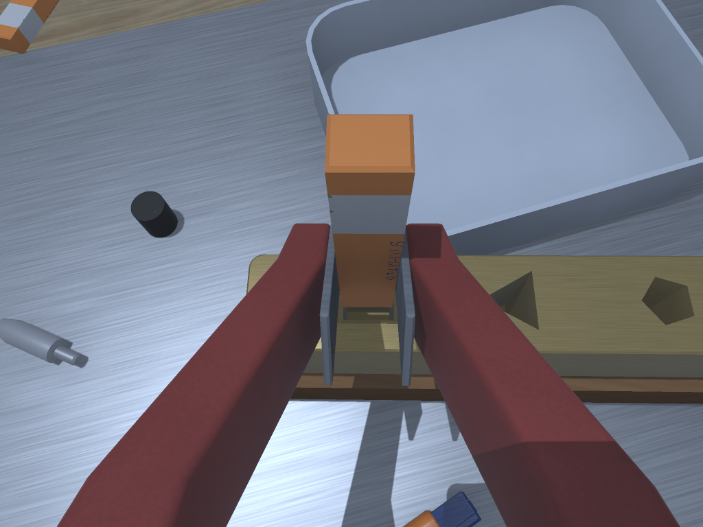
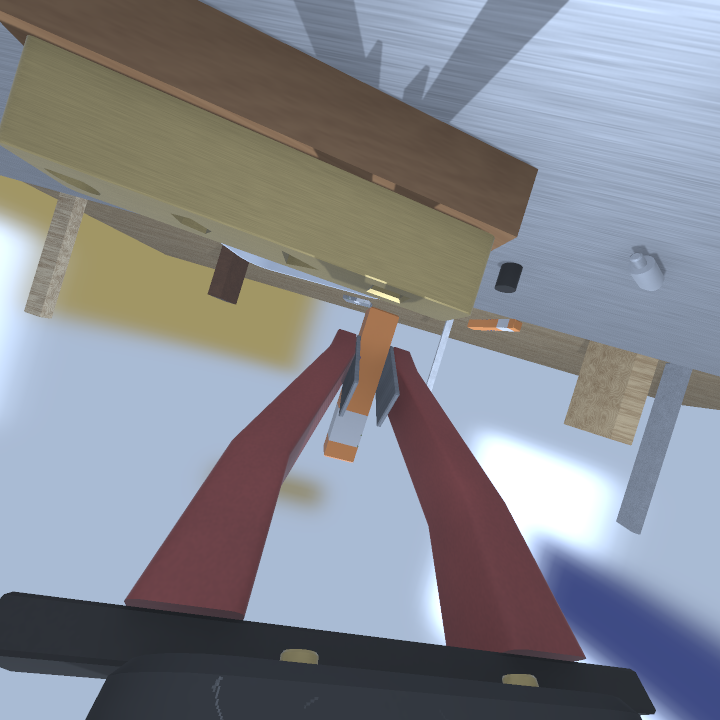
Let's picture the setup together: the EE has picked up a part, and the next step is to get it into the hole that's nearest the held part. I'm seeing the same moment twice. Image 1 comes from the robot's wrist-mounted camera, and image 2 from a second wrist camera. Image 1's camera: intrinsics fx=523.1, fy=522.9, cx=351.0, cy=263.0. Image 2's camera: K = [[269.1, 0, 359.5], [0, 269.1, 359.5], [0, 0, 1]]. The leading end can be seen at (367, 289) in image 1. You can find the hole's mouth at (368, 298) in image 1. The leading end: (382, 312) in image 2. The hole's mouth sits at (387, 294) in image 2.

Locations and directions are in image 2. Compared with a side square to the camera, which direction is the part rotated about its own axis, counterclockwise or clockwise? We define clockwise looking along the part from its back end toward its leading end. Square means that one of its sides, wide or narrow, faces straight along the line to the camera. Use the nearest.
clockwise
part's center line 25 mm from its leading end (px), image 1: (367, 257)
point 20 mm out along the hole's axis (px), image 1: (368, 276)
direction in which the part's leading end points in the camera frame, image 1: [0.02, 0.38, 0.93]
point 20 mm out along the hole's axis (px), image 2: (375, 332)
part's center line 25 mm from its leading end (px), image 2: (367, 359)
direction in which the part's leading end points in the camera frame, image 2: [0.30, -0.95, 0.00]
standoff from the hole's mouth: 9.2 mm
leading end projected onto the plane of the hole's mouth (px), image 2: (388, 294)
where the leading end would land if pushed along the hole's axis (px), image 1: (367, 298)
